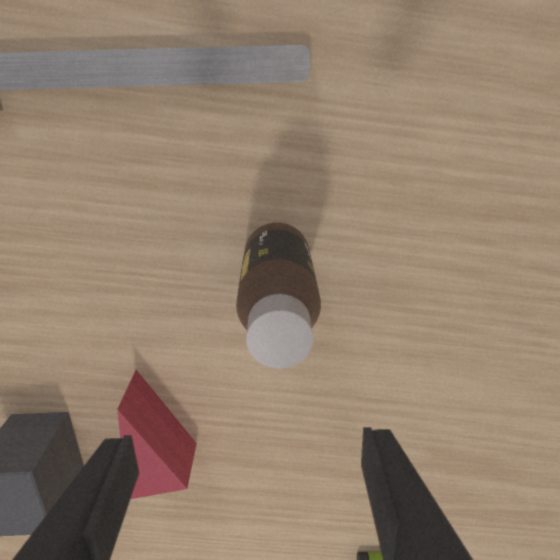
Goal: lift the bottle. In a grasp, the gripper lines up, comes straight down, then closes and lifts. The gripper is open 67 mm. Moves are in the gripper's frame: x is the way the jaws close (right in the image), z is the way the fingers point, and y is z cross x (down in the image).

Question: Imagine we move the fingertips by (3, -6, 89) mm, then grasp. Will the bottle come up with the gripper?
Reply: Yes.

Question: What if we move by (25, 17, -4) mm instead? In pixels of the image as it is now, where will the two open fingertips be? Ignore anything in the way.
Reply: (223, 502) and (442, 494)

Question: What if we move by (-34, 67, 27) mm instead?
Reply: (96, 530) and (258, 524)
